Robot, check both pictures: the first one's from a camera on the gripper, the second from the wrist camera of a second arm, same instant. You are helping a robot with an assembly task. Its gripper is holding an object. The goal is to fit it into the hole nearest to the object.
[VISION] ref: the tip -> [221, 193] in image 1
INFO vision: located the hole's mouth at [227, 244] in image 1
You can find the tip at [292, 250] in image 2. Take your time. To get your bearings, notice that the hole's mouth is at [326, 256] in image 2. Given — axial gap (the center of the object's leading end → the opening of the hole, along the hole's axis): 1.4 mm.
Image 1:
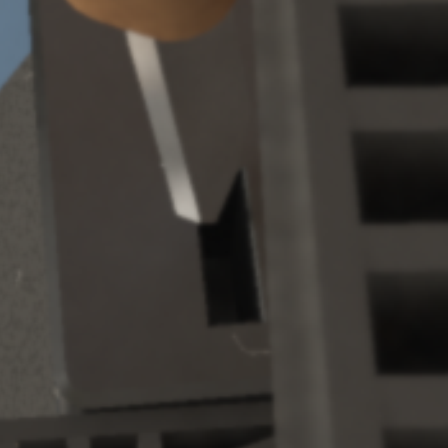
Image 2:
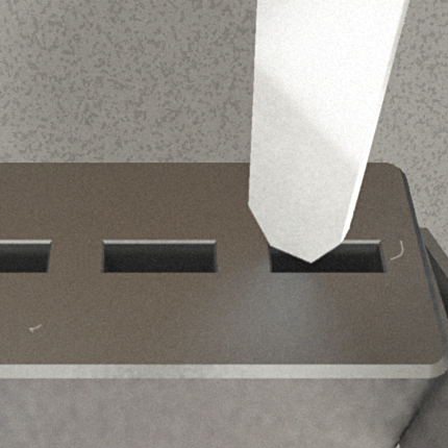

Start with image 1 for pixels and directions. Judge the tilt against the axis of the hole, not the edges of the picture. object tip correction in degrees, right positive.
-8

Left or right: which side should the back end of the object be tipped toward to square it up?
Right

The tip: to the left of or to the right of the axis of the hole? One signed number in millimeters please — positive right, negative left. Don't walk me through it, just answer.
-1.3

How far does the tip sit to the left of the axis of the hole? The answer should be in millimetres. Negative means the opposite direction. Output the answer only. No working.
1.3

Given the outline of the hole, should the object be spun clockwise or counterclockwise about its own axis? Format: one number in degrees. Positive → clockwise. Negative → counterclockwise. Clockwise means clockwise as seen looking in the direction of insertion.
-29

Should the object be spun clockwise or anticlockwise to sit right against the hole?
anticlockwise

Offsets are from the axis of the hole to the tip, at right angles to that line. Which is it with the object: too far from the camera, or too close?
Too far from the camera, 4.6 mm.

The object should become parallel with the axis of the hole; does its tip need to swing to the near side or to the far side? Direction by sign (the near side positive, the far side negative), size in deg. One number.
-2
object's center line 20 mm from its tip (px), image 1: [201, 106]
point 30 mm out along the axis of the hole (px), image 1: [243, 135]
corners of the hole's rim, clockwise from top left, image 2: [269, 242], [378, 242], [384, 271], [272, 271]
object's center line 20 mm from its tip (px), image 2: [307, 155]
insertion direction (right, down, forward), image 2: [0.00, 0.55, 0.84]
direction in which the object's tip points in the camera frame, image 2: [0.07, 0.44, 0.89]
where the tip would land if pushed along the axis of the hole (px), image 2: [291, 256]
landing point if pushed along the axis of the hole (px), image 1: [220, 197]
